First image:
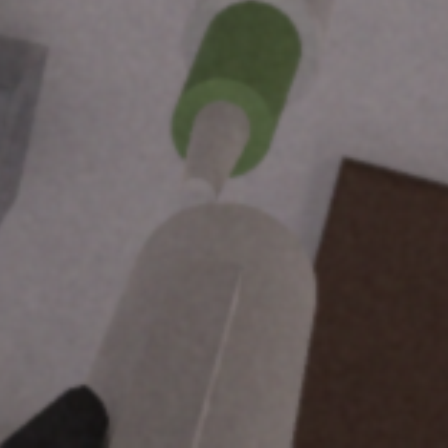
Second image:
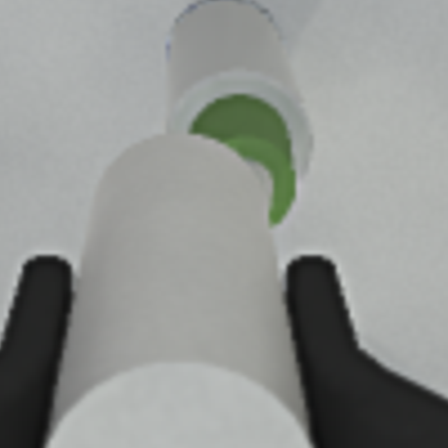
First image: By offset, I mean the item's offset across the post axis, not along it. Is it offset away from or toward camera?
Away
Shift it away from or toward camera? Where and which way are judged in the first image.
Toward
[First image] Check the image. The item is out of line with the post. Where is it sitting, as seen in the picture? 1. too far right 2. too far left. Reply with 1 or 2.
1
